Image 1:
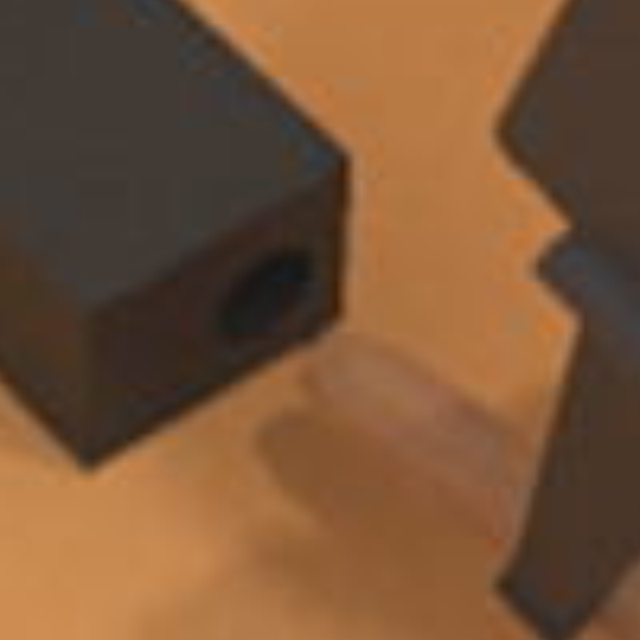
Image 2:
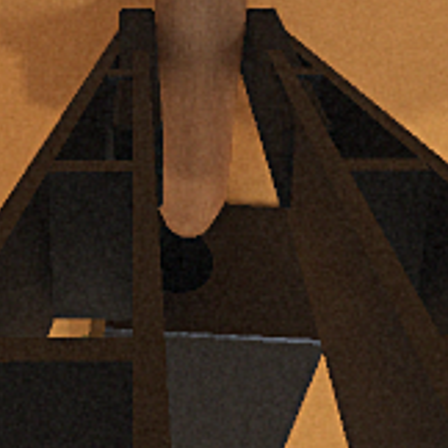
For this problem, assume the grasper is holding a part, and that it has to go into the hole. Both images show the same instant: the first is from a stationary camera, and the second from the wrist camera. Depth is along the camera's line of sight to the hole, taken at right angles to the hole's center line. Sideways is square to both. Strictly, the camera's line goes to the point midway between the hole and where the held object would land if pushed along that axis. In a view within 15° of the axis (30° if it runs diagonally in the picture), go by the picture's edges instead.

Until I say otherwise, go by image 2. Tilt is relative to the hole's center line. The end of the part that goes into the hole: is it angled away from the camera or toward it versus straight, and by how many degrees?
Away from the camera, 6.2°
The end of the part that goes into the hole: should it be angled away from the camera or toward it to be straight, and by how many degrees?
Toward the camera, 6.2°
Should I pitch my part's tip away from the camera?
No.
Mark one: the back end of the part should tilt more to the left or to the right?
right
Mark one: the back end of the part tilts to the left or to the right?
left
